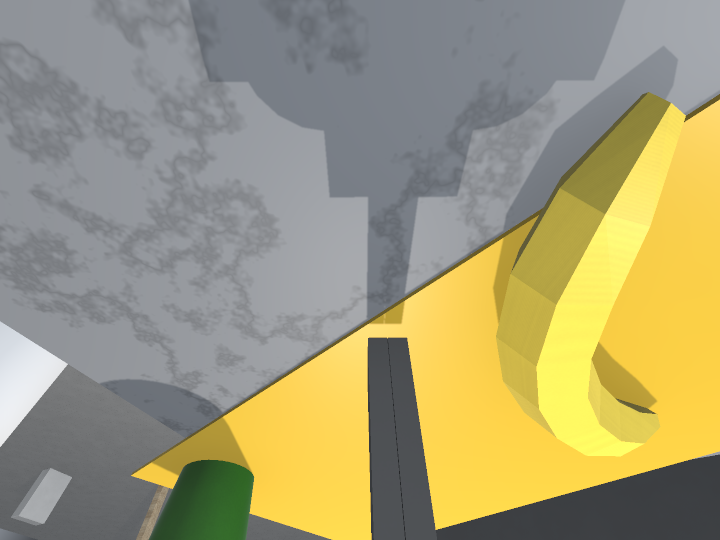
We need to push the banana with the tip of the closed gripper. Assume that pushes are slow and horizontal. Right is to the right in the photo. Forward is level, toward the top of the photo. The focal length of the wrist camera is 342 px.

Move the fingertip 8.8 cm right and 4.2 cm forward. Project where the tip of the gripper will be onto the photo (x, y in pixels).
(672, 268)

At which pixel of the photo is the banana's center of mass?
(572, 360)

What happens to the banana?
It slides, and turns clockwise by about 40° (seen from above).

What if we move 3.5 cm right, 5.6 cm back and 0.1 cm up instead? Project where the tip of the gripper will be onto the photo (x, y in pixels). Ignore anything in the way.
(453, 430)

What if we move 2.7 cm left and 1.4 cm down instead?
(320, 329)

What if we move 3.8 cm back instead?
(382, 409)

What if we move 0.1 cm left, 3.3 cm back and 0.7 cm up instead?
(382, 417)
